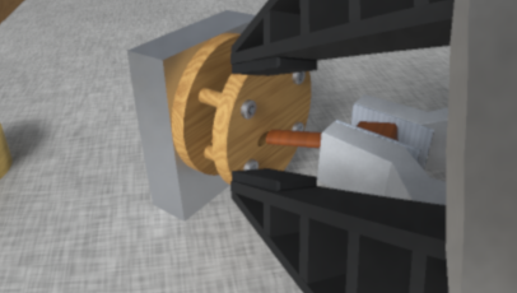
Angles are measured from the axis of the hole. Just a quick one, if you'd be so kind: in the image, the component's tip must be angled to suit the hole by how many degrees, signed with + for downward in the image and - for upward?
-13°
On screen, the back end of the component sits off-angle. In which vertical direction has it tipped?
Up
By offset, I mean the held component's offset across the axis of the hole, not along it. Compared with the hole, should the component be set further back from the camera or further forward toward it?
Further forward
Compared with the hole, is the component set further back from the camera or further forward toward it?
Further back
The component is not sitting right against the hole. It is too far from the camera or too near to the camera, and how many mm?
Too far from the camera, by 2.1 mm.
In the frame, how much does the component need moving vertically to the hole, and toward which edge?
1.4 mm, toward the bottom edge
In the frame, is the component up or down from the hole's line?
It's up from the line in the frame.
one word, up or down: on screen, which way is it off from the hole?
up
